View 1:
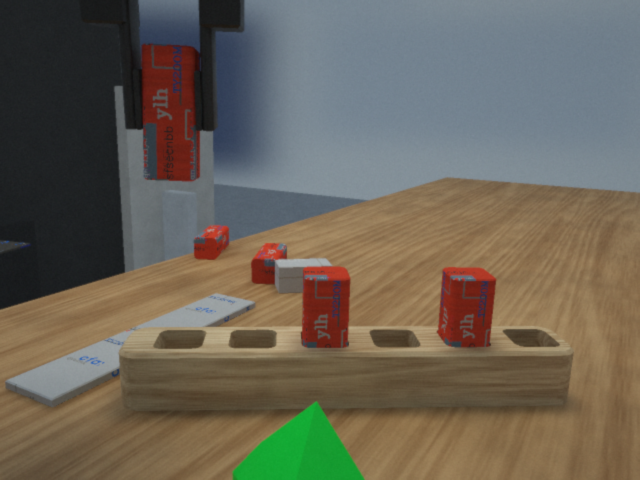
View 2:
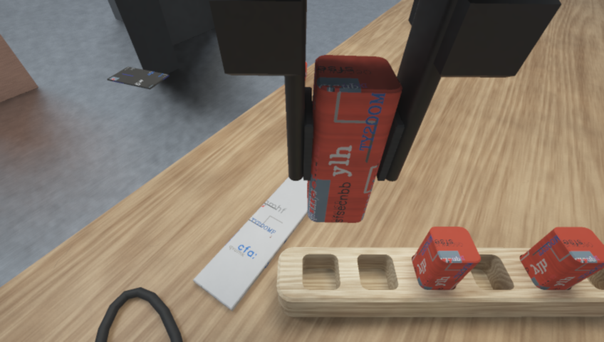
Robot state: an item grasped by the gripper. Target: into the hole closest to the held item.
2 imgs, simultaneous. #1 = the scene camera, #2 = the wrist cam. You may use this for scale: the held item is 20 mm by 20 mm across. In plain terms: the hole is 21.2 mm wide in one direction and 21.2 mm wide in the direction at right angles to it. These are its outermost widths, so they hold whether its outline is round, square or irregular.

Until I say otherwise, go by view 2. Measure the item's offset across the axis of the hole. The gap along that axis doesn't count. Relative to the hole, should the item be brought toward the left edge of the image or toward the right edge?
It should be brought toward the left edge.
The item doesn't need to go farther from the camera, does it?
Yes, it does.
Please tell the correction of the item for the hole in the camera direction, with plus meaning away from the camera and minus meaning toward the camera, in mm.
+6 mm
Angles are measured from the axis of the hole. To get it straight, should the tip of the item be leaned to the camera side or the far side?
Lean it 2° to the far side.
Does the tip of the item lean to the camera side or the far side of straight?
It leans to the camera side, by 2°.
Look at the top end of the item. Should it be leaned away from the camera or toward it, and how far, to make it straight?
Toward the camera, 2 degrees
